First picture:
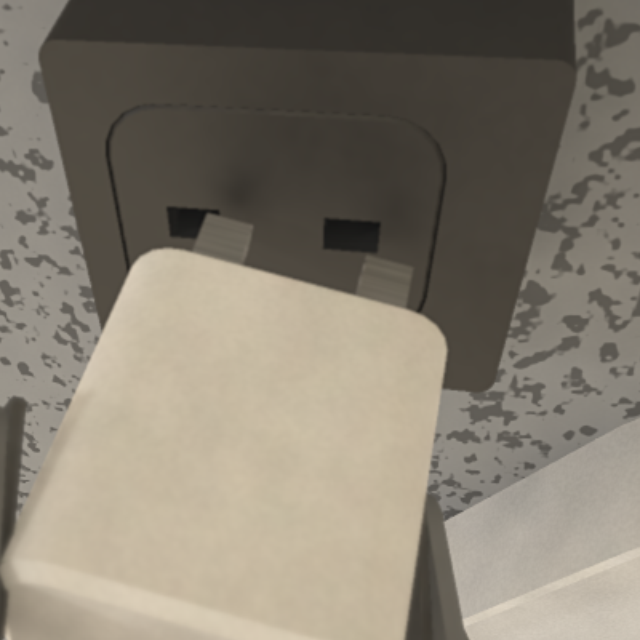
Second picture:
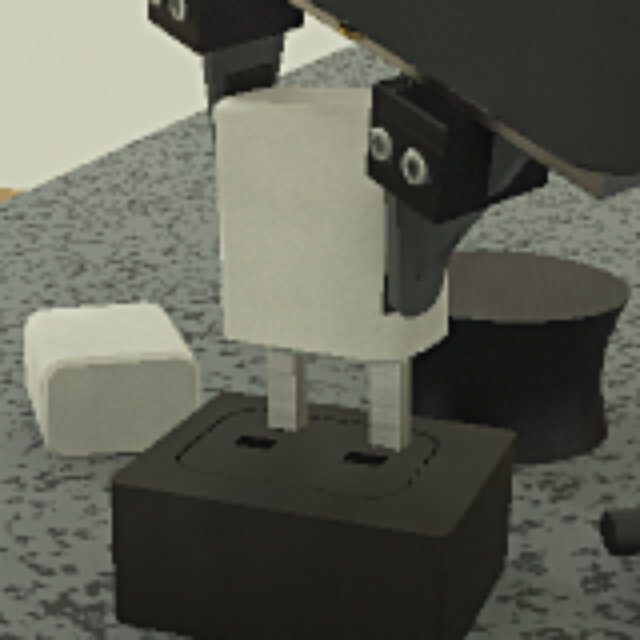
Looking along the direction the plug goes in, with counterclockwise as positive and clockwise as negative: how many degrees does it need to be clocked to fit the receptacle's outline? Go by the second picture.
11°
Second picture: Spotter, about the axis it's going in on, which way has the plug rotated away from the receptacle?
Clockwise
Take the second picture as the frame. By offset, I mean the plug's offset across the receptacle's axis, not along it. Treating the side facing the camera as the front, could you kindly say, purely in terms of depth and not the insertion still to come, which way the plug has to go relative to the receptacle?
Toward the back
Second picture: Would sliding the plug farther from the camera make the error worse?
No
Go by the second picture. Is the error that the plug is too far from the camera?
No
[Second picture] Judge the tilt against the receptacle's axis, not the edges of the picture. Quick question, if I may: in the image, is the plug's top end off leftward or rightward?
It is off 2° leftward.
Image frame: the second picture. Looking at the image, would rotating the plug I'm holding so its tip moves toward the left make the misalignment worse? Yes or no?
No
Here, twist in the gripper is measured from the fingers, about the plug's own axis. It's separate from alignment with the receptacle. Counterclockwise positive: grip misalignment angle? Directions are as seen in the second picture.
+21°
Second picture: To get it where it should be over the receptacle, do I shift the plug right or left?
left
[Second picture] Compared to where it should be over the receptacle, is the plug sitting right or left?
right
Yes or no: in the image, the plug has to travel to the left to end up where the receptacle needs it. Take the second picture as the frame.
Yes
